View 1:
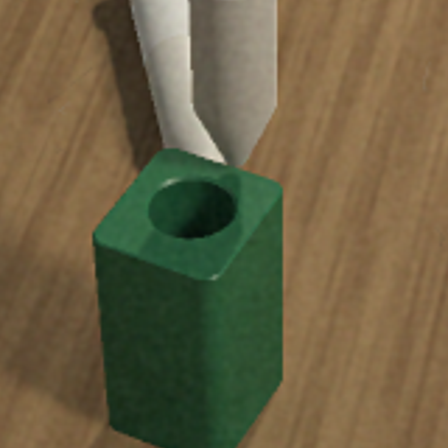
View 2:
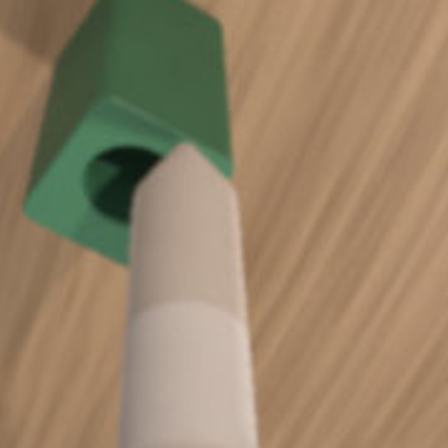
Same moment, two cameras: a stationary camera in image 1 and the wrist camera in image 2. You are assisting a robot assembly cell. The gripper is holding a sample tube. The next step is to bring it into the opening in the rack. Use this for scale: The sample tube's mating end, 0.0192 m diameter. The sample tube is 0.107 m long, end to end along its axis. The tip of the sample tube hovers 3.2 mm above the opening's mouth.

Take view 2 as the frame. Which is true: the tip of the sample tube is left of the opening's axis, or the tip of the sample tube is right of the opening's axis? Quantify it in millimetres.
Right, 11.0 mm

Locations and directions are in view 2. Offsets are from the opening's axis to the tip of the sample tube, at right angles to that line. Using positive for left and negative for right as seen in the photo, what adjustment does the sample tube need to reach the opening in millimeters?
+11.0 mm

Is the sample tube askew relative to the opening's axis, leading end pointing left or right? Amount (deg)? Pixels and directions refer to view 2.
0 deg

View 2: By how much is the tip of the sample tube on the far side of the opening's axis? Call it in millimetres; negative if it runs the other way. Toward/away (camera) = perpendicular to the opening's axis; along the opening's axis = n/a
-11.6

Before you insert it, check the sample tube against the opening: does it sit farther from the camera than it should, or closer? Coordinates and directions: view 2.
Closer
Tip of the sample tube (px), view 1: x=236, y=160
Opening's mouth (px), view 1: x=191, y=206
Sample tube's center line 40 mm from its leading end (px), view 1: x=232, y=21
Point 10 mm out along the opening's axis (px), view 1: x=189, y=173
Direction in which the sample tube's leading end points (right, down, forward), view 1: [0.05, 0.66, 0.75]
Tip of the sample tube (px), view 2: x=185, y=152
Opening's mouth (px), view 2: x=129, y=187
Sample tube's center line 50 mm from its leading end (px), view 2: x=186, y=332
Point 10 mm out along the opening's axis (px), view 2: x=127, y=216
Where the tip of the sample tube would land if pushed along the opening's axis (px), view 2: x=185, y=143
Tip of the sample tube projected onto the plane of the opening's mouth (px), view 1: x=236, y=171

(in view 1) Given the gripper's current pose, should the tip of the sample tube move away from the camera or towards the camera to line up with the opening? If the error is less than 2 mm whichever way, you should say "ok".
Towards

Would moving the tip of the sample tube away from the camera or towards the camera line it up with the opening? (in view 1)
Towards
